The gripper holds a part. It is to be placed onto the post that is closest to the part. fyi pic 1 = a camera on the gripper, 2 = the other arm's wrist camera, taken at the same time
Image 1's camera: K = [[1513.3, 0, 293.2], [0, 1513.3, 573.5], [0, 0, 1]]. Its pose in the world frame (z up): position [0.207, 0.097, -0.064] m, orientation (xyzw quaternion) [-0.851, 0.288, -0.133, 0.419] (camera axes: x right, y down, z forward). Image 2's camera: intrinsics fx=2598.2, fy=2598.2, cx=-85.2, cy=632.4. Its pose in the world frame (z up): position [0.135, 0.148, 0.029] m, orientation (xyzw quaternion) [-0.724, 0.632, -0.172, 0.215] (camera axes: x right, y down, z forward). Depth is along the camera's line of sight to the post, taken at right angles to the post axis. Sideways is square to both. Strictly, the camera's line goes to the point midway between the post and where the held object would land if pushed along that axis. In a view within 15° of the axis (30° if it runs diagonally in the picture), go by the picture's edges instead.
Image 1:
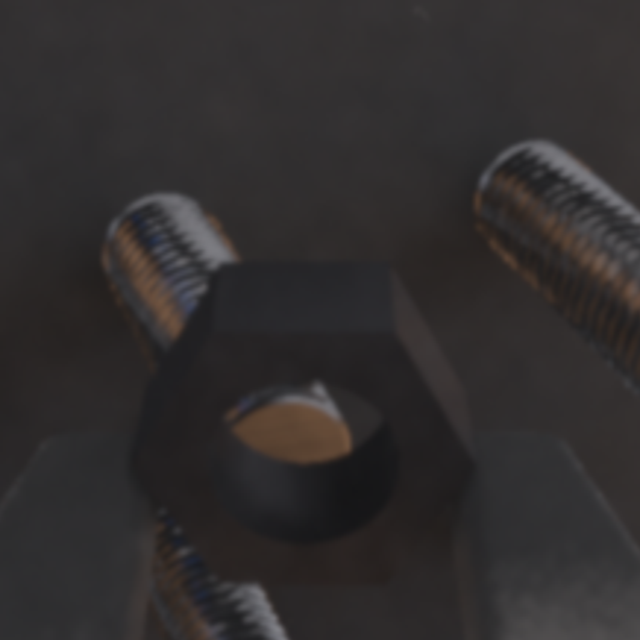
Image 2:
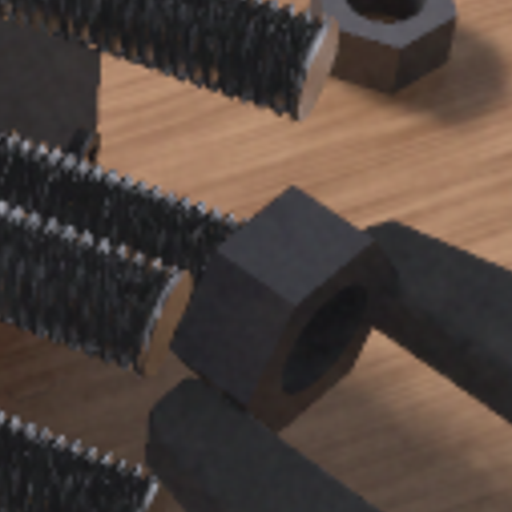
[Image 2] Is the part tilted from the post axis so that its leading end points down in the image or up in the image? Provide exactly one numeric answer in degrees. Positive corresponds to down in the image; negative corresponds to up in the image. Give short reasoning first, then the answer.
Leading end at (243,282)
10 mm back along its center line: (363,367)
If it were straight, that would be at (389,337)
The difference has a component of 37.3 px down in the image
At about 16.15 px/mm, that's 37.3 / 16.15 = 2.3 mm
Its rear end leans asin(2.3 / 10) = 13° that way, so its leading end points up in the image
Final answer: -13

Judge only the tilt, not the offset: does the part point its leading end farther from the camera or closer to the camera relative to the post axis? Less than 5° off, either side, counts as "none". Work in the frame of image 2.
Farther

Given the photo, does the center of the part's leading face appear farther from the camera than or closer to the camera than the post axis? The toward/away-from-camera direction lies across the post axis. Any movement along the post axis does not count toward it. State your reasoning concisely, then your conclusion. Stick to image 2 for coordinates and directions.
Image 2: leading end at (243,282), post at (168,325)
Image 1: leading end at (304,387), post at (281,463)
Let g be the gap along the axis, d the offset away from image 2's camera, and s the offset downward in image 2
s ≈ -4.3 mm
In image 2 it looks 3.4 mm out along the axis: 0.98 g + 0.22 d = 3.4
In image 1 it looks -2.6 mm out along the axis: 0.6 g + 0.77 d + 0.2 s = -2.6
Solving: g = 4.8 mm, d = -6.0 mm
Final answer: Closer
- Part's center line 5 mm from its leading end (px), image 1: (304,444)
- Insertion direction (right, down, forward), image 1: [-0.30, -0.58, 0.76]
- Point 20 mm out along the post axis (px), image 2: (449,433)
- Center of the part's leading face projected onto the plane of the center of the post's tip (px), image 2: (174,256)
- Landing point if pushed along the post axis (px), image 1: (273,338)
